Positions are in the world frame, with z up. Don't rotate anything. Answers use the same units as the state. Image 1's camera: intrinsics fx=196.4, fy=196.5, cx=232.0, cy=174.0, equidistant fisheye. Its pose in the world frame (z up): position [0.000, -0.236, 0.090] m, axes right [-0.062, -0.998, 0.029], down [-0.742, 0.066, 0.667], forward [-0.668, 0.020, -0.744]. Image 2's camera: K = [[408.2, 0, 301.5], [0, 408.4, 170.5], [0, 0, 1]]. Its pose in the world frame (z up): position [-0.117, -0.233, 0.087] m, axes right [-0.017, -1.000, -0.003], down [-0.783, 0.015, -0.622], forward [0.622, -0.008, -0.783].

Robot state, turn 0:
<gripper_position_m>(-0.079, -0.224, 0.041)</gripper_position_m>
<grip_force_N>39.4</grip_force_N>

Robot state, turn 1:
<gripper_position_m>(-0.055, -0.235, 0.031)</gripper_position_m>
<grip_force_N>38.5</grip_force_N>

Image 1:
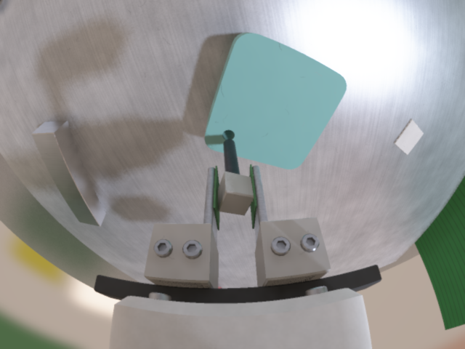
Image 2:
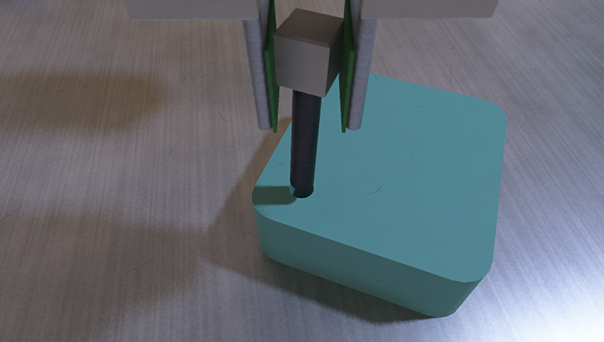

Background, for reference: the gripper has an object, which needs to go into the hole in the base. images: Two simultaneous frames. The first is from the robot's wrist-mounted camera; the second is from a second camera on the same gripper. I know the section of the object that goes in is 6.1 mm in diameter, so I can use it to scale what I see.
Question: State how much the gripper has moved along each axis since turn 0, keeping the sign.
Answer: (0.024, -0.011, -0.010)
